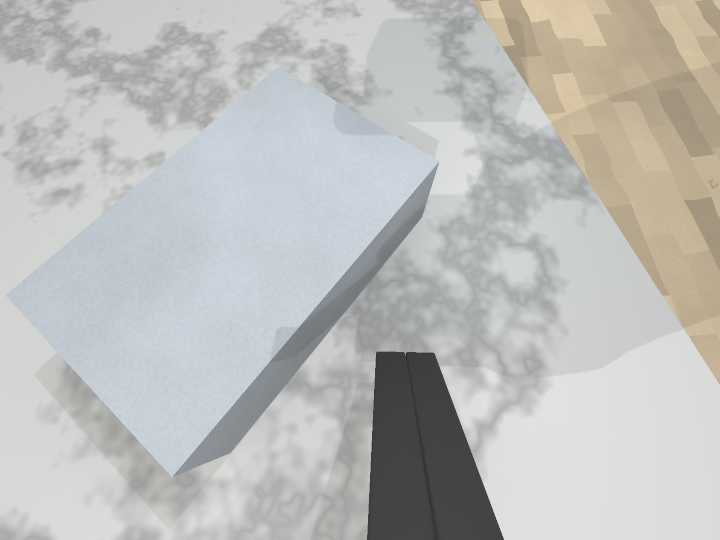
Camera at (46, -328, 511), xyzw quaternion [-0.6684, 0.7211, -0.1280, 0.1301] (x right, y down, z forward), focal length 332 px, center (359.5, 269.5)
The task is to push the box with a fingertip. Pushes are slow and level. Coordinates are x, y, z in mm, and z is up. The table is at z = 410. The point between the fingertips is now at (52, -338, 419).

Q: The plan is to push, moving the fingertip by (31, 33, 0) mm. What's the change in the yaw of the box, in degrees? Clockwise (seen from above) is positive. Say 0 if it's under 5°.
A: 0

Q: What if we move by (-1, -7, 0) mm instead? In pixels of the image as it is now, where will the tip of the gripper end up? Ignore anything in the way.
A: (430, 371)

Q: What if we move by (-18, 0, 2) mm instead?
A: (414, 449)
